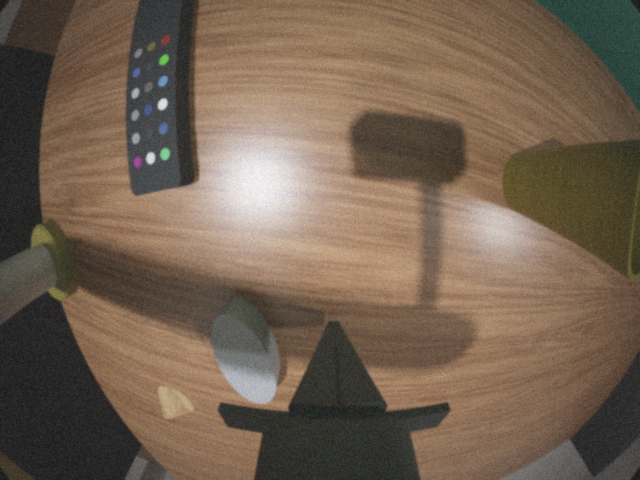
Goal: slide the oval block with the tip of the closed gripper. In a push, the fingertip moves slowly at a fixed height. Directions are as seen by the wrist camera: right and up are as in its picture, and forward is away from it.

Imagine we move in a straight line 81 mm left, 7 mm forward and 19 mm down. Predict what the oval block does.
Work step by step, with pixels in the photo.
The push goes from [333, 326] to [226, 342].
In the photo, it goes mostly left.
The center of mass is at [248, 356].
The push's line passes above the center of mass.
Pushing left, above the center of mass, turns it counterclockwise.
Answer: It slides, and turns counterclockwise by about 40° (seen from above).
